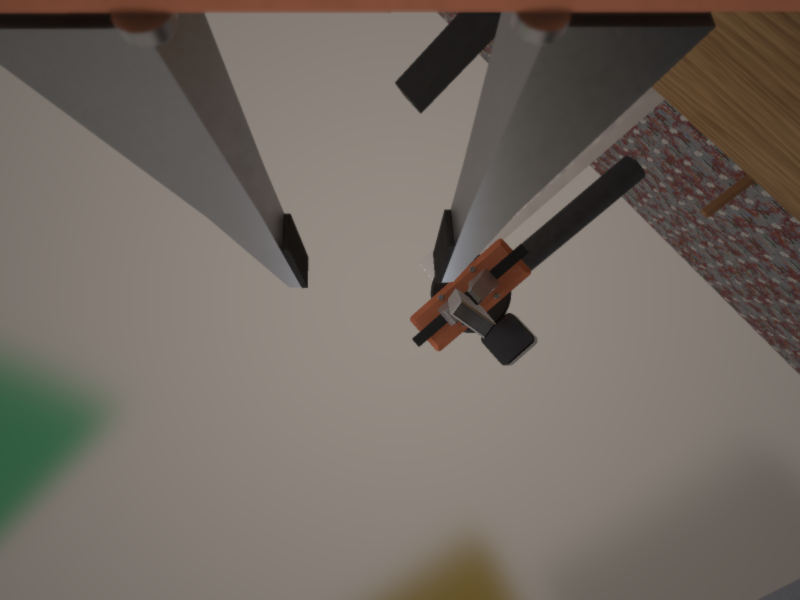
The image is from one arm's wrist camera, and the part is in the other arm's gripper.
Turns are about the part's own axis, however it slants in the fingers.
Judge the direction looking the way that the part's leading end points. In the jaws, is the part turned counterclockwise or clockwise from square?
Clockwise
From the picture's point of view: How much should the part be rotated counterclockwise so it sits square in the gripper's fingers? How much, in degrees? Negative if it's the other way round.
-12
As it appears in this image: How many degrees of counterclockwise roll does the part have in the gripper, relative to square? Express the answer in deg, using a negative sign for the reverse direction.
12
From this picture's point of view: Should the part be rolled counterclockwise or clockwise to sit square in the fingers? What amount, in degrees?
12° clockwise
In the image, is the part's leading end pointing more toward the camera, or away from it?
Toward
